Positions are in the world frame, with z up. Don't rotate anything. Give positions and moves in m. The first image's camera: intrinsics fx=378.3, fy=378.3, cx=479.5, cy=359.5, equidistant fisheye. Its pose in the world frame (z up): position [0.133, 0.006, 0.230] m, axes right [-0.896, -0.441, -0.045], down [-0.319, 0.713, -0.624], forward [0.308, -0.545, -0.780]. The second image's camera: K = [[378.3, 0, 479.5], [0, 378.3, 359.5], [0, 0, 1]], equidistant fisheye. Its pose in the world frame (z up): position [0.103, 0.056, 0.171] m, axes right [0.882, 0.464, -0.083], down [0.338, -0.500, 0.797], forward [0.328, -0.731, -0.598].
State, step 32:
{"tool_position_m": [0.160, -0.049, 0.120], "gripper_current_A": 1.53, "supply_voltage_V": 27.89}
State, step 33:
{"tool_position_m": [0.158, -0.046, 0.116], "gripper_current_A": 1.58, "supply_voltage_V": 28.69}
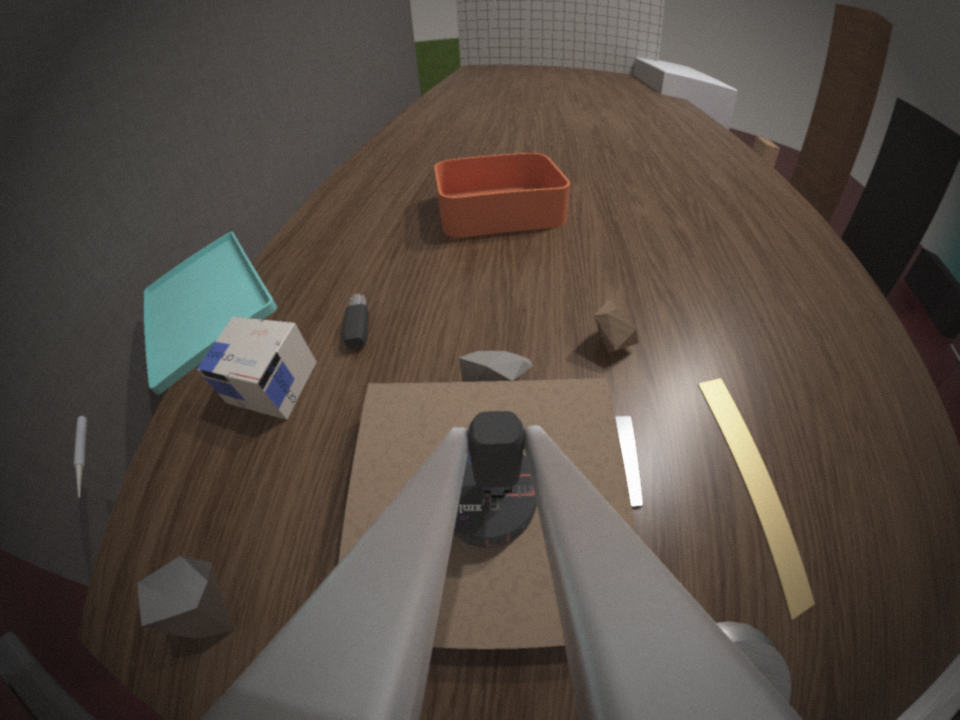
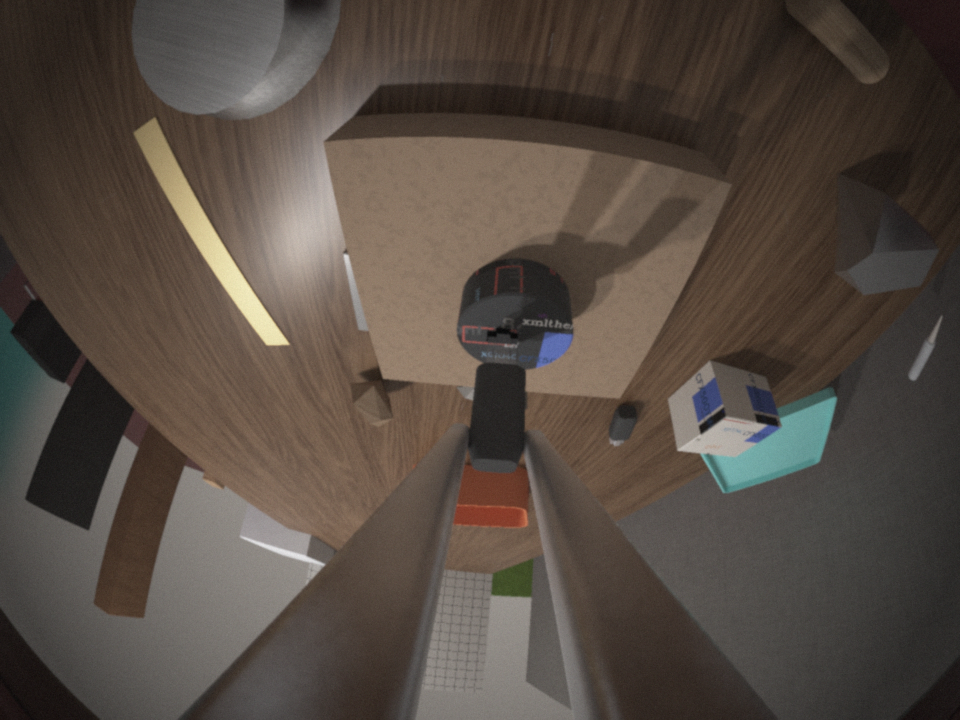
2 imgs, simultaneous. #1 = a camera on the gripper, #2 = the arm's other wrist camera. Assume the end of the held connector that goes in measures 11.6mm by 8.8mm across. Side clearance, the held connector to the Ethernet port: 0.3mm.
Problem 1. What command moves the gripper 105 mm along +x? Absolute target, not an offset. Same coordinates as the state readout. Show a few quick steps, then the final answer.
Now at [0.158, -0.046, 0.116]
Move by [0.105, 0.000, 0.000]
x: 0.158 + 0.105 = 0.263
y: -0.046 + 0.000 = -0.046
z: 0.116 + 0.000 = 0.116
Final answer: [0.263, -0.046, 0.116]
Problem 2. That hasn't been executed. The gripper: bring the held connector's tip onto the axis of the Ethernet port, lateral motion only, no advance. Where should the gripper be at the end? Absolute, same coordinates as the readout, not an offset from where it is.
[0.158, -0.046, 0.116]
